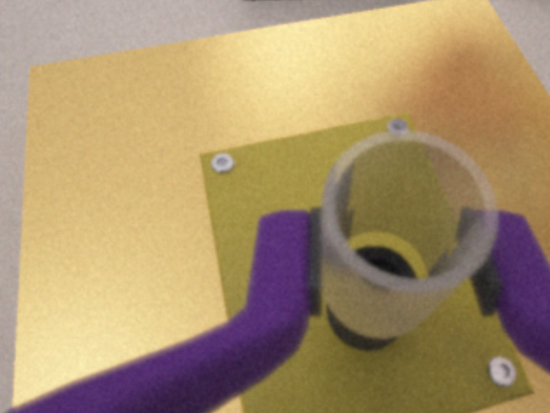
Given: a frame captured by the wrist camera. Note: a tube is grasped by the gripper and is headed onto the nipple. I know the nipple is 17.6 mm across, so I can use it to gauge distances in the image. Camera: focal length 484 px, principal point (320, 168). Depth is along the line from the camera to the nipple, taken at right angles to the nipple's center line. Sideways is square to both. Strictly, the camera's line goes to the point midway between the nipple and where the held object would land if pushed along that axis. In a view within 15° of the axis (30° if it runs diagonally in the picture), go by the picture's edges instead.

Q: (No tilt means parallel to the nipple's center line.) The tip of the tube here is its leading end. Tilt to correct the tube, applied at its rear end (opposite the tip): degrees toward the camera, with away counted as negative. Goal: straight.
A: -4°
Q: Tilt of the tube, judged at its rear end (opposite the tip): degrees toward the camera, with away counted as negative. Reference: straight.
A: 4°
